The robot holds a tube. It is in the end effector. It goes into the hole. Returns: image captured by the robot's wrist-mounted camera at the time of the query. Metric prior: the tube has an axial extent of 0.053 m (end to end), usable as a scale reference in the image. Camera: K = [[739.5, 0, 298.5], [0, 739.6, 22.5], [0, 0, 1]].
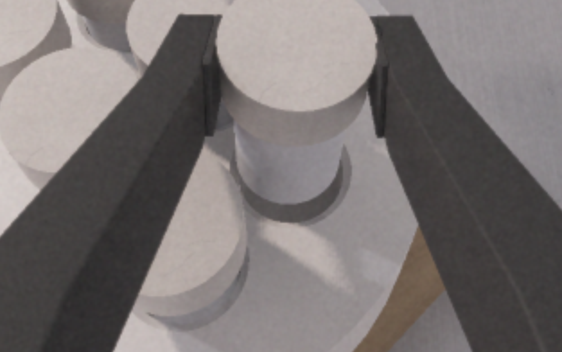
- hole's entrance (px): (290,168)
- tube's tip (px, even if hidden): (287,156)
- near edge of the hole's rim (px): (291,220)
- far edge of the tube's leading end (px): (287,115)
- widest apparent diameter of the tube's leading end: 92 px
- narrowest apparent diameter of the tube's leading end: 85 px
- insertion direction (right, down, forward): [-0.01, 0.58, 0.82]
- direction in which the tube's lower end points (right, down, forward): [-0.05, 0.58, 0.82]
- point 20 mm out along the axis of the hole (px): (290,132)
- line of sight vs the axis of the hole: 24°
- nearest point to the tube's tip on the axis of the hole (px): (290,166)
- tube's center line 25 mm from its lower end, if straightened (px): (287,108)
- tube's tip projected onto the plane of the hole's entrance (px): (287,158)
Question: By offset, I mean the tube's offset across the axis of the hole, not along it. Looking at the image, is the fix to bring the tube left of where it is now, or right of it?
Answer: The fix is to bring it right.
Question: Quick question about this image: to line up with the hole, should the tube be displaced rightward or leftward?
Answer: It should be displaced rightward.
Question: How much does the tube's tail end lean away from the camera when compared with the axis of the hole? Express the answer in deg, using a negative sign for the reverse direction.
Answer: 0
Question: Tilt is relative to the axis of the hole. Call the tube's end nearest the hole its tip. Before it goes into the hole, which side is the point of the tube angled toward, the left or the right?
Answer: It's angled toward the left.
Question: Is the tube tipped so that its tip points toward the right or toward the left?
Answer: Its tip points toward the left.
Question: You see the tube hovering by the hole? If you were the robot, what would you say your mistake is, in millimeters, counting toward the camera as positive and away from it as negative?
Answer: -2.8 mm
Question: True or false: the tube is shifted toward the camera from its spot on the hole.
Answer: False
